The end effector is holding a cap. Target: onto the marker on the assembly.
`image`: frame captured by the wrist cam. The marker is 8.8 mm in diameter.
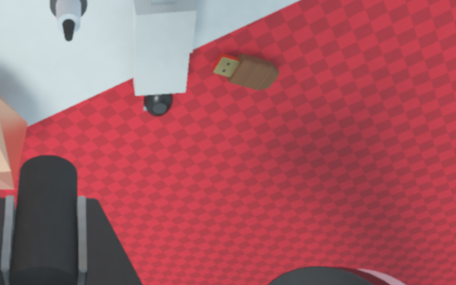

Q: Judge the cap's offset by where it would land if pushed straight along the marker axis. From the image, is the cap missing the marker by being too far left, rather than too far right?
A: Yes

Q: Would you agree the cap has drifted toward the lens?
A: Yes

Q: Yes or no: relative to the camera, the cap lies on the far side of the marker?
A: No

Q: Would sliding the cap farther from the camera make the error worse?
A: No

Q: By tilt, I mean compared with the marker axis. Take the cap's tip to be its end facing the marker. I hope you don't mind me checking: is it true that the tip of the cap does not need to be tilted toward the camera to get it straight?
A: Yes

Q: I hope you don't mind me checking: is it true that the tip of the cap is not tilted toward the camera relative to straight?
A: No

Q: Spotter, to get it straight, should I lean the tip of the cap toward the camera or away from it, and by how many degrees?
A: Away from the camera, 2°
